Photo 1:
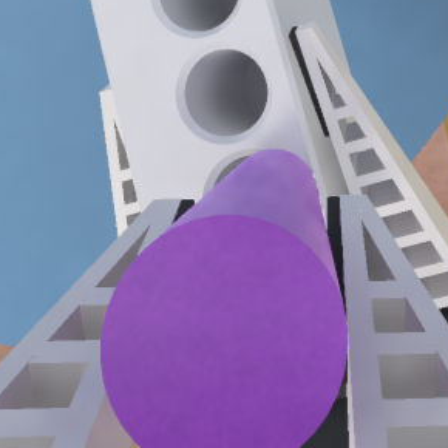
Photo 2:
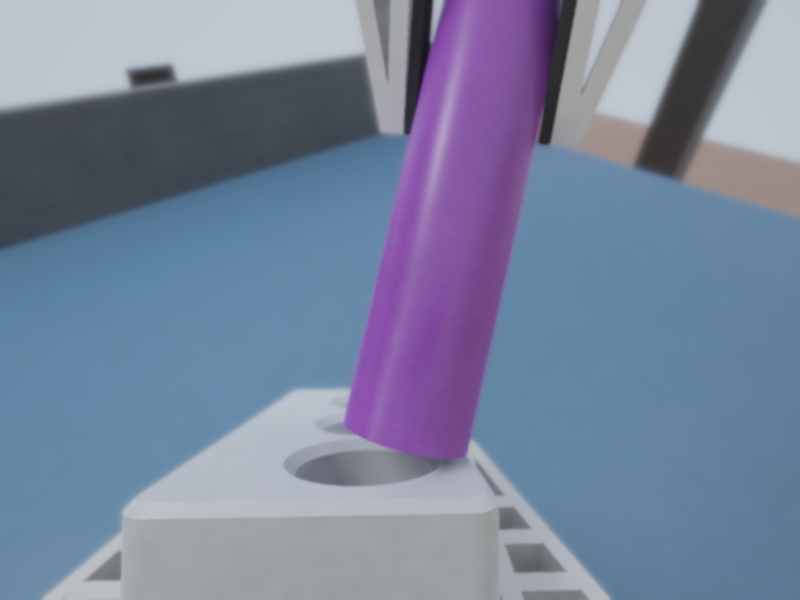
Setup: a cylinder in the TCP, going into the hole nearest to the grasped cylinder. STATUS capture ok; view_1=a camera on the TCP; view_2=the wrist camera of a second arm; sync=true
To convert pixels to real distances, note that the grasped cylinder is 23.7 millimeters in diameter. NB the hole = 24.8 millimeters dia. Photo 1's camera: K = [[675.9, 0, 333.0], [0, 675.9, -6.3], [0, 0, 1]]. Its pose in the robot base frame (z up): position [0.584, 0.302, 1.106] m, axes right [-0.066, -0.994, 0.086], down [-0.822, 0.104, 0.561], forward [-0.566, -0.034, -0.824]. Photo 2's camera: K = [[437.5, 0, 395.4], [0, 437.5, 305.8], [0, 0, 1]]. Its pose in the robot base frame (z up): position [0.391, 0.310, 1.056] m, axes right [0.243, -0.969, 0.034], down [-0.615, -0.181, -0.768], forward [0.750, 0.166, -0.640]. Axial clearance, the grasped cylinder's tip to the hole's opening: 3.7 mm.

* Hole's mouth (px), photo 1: [251, 202]
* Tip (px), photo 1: [272, 193]
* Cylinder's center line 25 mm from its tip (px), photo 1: [268, 206]
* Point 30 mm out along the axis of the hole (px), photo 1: [213, 228]
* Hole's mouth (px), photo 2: [364, 457]
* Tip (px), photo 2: [404, 435]
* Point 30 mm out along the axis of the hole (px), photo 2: [363, 294]
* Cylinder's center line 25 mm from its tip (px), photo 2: [434, 304]
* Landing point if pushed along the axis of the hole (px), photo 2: [405, 455]
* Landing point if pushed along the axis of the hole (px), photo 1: [276, 191]
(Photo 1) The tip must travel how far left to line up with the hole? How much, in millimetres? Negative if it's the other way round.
7
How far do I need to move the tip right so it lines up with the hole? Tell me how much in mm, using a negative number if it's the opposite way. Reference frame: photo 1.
-7
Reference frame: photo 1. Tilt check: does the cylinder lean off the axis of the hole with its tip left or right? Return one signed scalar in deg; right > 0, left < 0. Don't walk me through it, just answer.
-13
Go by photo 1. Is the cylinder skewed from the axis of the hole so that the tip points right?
No
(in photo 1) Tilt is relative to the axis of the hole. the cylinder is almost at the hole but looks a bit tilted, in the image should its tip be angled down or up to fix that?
its tip should be angled up.
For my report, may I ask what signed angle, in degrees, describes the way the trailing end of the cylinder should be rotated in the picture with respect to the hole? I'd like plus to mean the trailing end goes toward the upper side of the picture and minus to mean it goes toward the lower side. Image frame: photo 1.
-4°
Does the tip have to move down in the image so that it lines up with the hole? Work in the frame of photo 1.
Yes
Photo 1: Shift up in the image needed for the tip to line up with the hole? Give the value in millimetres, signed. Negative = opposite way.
-3
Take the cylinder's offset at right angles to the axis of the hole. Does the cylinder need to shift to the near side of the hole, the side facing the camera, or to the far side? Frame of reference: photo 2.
near
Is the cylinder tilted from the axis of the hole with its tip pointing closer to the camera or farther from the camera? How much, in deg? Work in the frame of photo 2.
0°
